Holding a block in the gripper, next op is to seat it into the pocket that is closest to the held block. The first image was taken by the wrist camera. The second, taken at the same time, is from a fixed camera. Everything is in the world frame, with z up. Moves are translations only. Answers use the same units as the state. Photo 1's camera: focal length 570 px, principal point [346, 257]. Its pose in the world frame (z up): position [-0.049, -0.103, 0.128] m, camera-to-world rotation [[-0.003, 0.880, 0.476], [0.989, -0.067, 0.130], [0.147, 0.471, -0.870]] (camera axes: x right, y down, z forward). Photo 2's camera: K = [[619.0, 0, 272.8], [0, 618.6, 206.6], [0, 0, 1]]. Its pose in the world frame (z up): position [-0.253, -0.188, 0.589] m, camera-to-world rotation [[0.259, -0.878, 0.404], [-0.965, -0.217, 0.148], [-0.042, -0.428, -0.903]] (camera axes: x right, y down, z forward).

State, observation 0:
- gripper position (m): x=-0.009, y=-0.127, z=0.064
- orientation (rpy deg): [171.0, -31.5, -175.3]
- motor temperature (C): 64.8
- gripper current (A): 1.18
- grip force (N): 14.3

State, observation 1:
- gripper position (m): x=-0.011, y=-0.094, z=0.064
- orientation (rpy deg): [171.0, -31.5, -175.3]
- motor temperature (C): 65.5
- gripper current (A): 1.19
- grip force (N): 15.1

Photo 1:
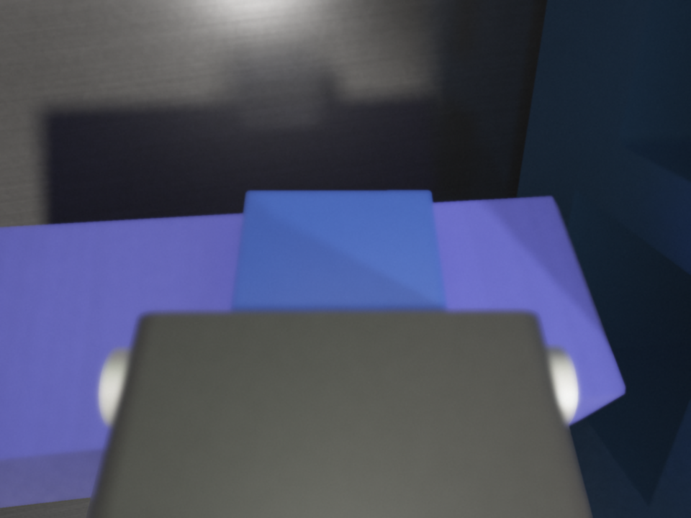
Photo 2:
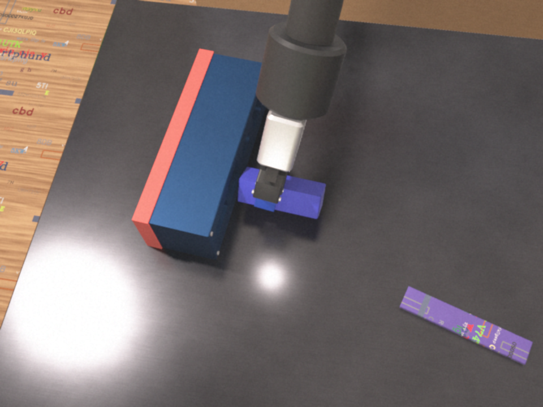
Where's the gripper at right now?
x=-0.011, y=-0.094, z=0.064
